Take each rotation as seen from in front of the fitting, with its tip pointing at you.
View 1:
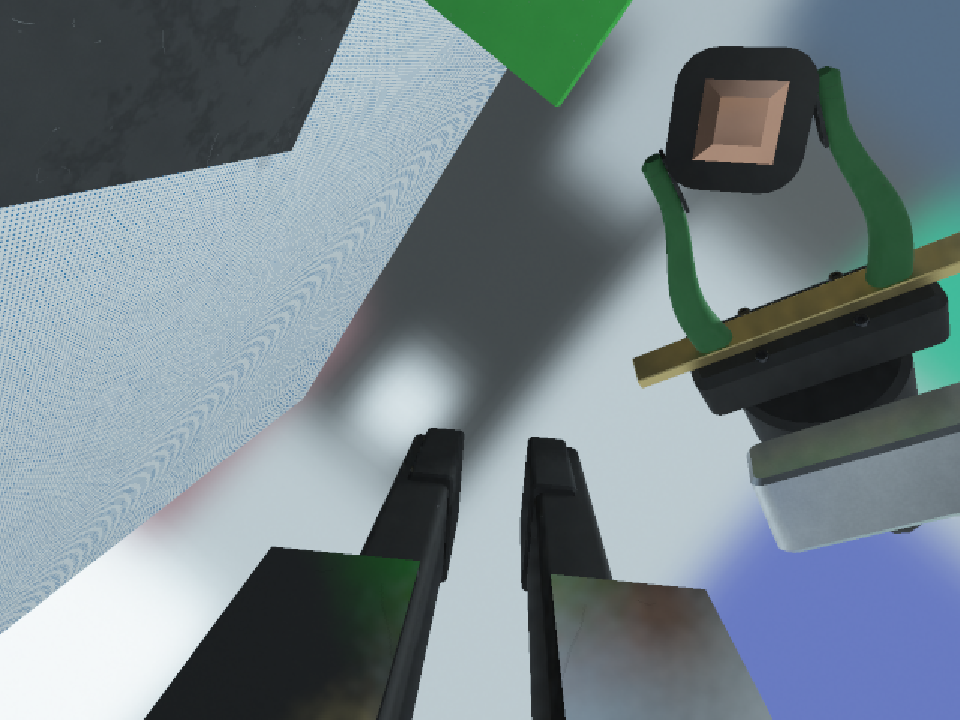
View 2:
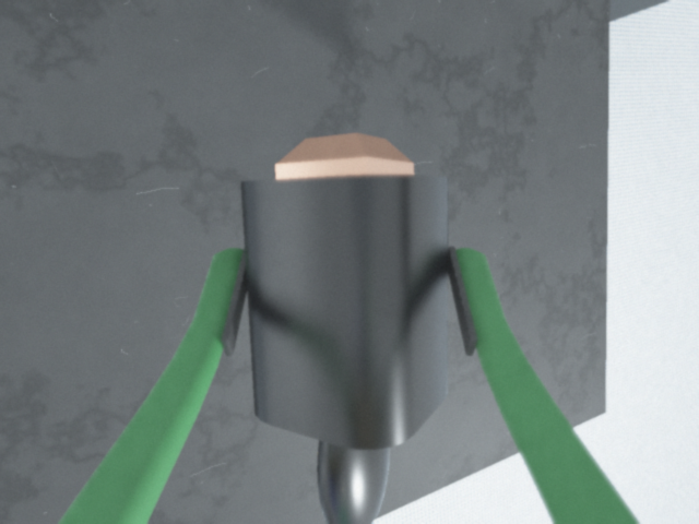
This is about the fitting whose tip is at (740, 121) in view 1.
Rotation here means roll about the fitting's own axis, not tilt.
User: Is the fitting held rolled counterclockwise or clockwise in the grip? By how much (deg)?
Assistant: clockwise, 31°
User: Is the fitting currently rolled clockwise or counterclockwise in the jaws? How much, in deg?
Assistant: clockwise, 31°
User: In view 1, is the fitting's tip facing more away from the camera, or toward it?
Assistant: toward
